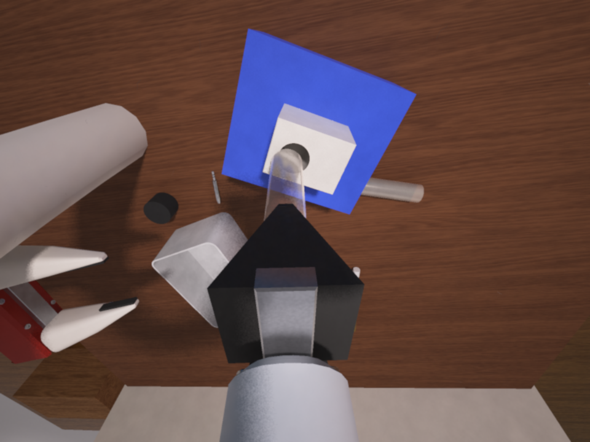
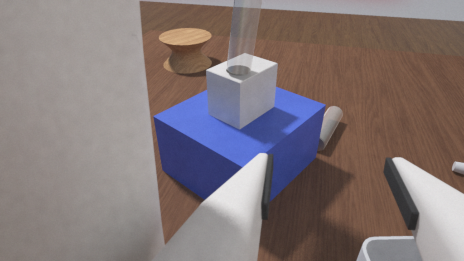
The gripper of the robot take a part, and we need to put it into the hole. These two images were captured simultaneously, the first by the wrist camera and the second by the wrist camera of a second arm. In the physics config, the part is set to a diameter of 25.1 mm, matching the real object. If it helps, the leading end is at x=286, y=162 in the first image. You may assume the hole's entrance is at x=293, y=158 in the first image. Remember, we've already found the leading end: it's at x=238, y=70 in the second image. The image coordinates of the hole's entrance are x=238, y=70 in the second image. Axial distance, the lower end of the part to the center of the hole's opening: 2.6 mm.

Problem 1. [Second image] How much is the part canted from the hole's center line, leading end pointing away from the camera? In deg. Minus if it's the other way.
-1.5

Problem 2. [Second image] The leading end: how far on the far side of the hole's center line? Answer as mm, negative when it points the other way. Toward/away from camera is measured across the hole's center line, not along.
-6.1

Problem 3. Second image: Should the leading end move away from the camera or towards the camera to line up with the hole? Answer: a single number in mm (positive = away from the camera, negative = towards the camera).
+6.1

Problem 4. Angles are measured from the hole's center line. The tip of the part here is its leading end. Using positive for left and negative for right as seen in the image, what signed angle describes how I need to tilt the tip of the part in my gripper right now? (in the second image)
-6.7°
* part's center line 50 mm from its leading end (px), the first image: x=285, y=199
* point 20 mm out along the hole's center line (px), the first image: x=292, y=168
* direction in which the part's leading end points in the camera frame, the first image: [0.00, -0.64, 0.77]
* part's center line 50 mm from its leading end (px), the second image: x=245, y=20
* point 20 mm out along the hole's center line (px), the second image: x=238, y=51
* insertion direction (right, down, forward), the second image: [0.00, 0.82, 0.57]
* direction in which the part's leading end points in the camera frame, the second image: [-0.11, 0.83, 0.55]
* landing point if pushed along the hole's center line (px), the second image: x=238, y=72
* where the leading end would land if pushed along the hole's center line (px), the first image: x=287, y=161
